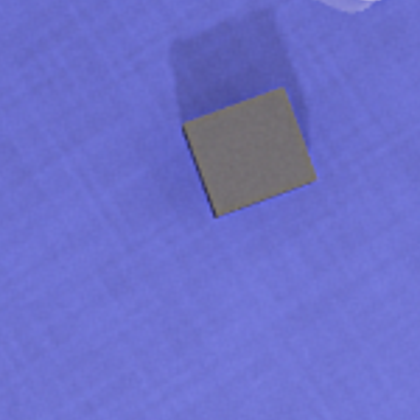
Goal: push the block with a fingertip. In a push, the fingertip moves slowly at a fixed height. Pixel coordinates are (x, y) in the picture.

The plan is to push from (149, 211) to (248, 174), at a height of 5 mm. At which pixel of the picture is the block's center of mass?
(248, 153)

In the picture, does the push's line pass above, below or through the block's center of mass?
Below it

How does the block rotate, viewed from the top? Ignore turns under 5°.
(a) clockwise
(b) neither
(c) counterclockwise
c
